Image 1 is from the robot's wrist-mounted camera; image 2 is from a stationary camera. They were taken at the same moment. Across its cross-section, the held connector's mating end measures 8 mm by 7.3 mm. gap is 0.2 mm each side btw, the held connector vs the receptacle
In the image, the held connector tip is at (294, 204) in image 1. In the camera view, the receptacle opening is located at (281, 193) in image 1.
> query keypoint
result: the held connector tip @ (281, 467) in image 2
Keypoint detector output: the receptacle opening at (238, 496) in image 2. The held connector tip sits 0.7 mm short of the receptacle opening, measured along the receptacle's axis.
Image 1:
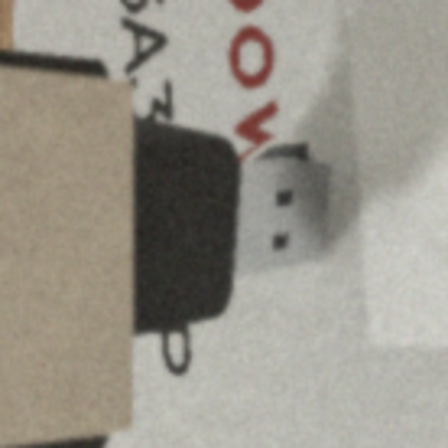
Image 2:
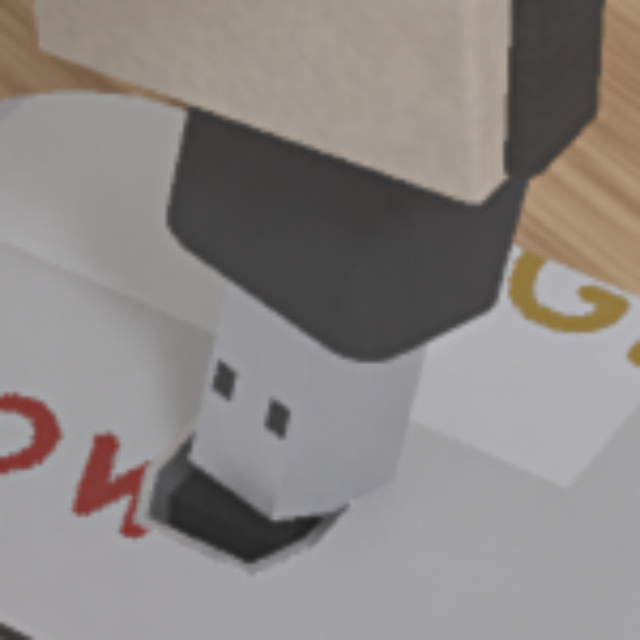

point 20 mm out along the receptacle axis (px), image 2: (267, 176)
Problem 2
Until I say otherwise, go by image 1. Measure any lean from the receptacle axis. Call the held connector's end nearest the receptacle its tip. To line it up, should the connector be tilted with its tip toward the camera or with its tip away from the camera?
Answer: Tilt it 8.1° with its tip toward the camera.
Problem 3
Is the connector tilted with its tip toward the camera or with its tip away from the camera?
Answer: It's tilted 8.1° with its tip away from the camera.
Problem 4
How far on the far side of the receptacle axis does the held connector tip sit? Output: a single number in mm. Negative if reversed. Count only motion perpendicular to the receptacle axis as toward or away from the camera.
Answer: -2.3
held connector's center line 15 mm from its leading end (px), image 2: (340, 214)
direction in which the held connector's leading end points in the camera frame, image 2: [-0.11, 0.77, 0.63]
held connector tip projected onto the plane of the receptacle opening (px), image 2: (280, 477)
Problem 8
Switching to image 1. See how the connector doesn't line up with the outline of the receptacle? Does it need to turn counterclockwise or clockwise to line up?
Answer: counterclockwise
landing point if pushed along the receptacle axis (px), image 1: (300, 204)
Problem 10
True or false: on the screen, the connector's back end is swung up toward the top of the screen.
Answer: False
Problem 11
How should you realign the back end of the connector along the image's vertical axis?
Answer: Tilt it up
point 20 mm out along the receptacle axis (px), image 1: (69, 207)
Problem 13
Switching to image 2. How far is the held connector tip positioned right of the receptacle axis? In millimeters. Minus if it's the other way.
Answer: 1.9
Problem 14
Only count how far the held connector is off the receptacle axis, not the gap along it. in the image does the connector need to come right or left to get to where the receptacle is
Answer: left
